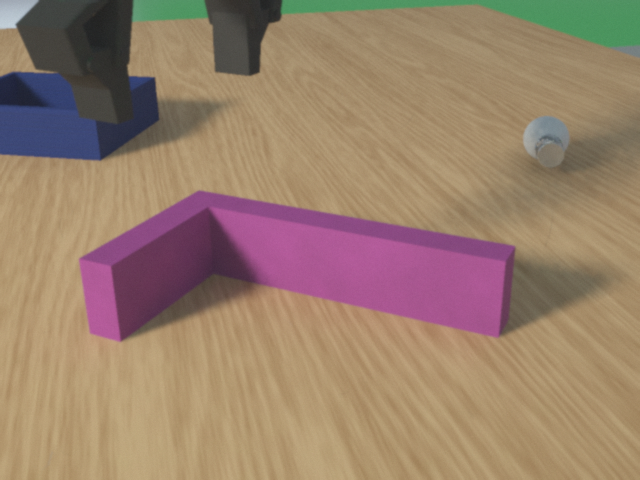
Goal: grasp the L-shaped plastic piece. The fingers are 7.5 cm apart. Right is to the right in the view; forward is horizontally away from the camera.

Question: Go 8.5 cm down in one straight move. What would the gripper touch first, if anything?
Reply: The L-shaped plastic piece
